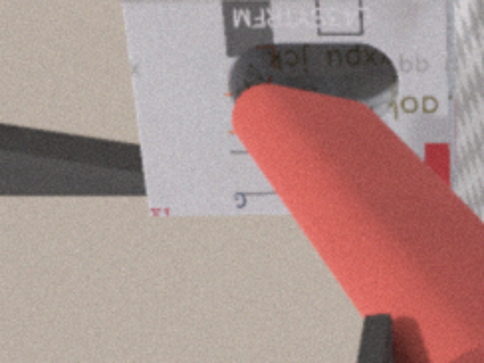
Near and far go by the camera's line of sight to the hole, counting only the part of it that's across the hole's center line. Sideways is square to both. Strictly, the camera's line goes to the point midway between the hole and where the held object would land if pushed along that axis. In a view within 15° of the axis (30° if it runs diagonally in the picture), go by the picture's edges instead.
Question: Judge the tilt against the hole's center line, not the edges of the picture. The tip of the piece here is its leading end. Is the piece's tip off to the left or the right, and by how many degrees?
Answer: The left, 20°
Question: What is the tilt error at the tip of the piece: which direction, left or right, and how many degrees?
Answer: Left, 20°
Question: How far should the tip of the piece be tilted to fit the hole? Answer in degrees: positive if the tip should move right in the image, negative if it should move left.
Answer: +20°
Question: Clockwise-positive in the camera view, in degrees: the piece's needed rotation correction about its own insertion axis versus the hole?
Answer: -19°
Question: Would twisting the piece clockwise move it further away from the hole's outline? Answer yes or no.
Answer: Yes
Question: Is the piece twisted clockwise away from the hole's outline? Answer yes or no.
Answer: Yes
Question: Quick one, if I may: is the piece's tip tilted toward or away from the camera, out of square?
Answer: Away
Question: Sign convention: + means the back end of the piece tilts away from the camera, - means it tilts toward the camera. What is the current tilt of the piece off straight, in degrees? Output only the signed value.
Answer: -9
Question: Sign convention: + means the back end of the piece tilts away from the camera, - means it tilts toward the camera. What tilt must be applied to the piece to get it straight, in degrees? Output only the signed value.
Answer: +9
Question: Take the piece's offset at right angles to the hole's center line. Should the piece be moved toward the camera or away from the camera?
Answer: toward the camera
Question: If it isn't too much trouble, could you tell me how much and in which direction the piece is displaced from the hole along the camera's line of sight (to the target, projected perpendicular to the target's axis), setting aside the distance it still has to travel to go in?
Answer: 2.8 mm away from the camera
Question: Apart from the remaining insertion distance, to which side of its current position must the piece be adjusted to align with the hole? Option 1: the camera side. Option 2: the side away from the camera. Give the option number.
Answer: 1
